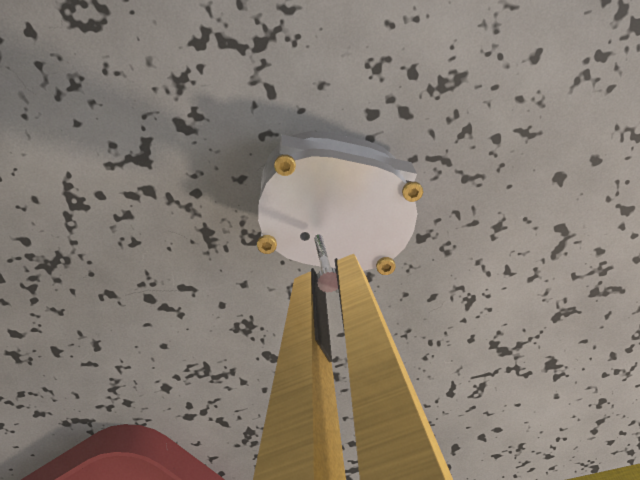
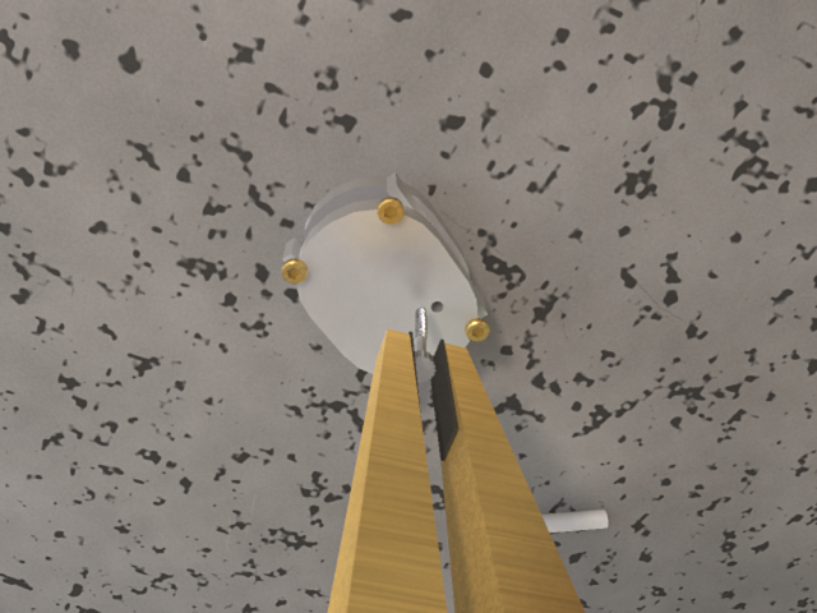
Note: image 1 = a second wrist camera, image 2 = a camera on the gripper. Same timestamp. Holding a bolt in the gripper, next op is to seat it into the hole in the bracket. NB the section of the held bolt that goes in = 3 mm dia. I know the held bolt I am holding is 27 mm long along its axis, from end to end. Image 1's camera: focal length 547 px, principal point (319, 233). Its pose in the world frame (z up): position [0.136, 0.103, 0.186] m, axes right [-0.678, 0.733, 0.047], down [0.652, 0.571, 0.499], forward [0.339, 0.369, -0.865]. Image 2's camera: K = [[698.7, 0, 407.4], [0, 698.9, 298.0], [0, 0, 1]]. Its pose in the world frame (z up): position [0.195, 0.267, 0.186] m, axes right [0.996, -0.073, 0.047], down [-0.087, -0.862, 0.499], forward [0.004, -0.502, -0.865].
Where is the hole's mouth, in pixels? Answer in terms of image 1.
(305, 236)
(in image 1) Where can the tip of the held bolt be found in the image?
(318, 237)
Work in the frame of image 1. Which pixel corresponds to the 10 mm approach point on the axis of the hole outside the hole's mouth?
(305, 251)
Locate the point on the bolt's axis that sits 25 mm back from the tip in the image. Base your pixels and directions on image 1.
(328, 278)
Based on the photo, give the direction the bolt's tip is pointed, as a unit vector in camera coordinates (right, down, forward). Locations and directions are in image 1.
[-0.12, -0.47, 0.87]
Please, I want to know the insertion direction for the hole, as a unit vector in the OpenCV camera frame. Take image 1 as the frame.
[-0.05, -0.50, 0.87]
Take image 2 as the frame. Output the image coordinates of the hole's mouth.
(437, 306)
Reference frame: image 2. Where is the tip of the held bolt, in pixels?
(421, 311)
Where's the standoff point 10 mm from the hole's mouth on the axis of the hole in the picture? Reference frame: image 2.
(440, 326)
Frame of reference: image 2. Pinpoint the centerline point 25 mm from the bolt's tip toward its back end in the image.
(420, 364)
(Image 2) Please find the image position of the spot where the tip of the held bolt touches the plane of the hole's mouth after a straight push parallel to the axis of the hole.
(420, 302)
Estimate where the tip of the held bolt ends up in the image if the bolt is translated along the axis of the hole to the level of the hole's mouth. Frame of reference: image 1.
(317, 231)
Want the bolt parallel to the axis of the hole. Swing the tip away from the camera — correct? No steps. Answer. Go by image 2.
no
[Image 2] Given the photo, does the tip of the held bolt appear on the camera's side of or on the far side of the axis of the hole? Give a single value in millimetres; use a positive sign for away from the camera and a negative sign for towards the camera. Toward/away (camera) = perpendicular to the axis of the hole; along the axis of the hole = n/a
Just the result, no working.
-2.2
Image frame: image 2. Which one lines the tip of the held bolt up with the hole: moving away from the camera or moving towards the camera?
away
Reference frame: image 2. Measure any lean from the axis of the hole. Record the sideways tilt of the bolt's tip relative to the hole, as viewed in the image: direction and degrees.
Right, 4°
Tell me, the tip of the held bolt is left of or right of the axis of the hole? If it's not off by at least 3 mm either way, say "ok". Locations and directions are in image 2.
left
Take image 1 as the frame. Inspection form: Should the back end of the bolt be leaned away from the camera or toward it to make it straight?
The back end should be leaned 2° away from the camera.
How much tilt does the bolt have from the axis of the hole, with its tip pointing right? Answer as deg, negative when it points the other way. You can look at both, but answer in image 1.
-4
